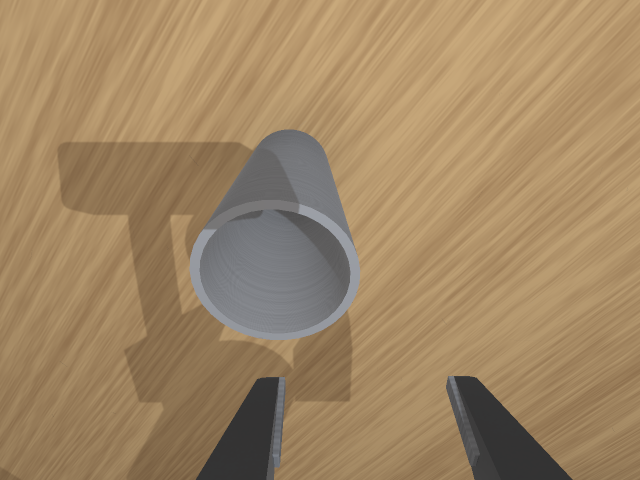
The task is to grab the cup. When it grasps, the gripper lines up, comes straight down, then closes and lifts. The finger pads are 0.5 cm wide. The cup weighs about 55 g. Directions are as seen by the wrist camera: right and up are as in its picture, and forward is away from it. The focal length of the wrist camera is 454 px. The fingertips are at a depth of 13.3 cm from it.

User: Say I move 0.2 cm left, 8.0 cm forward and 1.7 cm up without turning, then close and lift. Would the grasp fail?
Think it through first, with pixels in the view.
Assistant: Open fingertips: (294, 292) and (395, 291)
Their height above the table: 6.9 cm
Way in: a finger hits the cup at (285, 339).
Answer: Yes

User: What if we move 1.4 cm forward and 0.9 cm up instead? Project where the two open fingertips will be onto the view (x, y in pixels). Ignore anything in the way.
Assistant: (287, 339) and (433, 338)

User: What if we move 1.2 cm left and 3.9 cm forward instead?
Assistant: (262, 349) and (387, 348)
